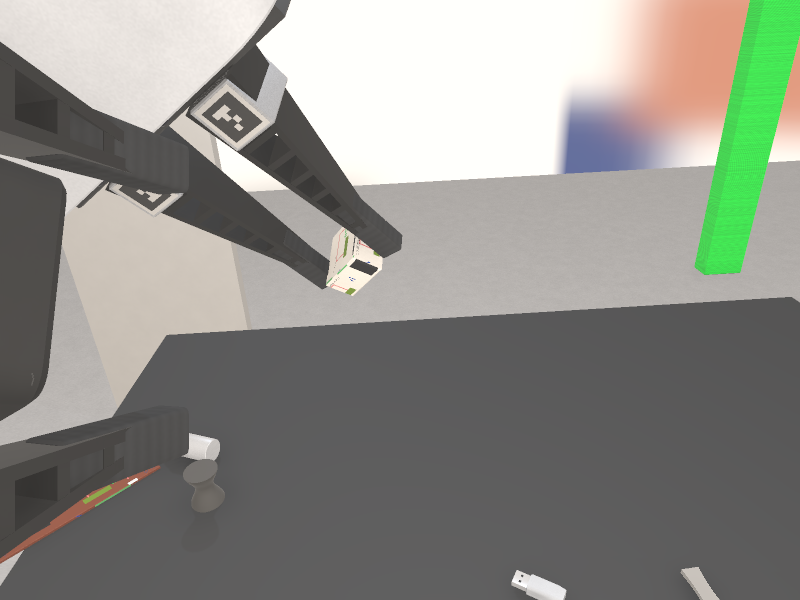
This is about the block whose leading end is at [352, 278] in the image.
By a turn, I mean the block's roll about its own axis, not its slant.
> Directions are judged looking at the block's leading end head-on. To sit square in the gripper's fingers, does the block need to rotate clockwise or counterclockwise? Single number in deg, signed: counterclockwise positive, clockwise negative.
-18

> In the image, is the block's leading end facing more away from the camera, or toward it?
Toward

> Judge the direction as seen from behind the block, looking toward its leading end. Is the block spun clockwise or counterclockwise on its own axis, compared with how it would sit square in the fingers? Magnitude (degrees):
18° clockwise

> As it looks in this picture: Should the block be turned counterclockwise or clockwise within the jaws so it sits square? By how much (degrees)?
18° clockwise

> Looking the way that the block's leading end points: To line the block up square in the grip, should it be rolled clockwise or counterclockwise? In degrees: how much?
18° counterclockwise
